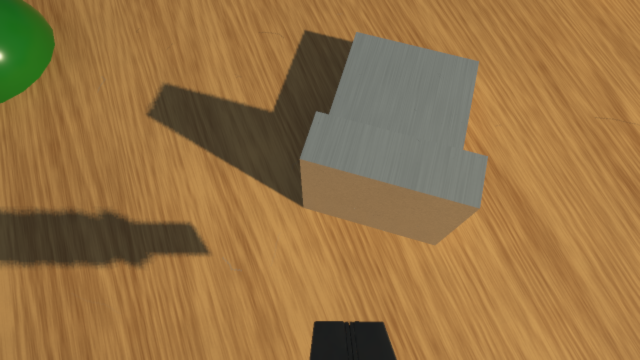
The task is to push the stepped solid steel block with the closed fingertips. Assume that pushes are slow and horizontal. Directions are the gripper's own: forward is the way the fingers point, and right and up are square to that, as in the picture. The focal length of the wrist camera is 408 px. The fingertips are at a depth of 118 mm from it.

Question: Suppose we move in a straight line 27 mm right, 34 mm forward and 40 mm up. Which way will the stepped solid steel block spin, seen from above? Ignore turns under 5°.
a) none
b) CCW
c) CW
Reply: b
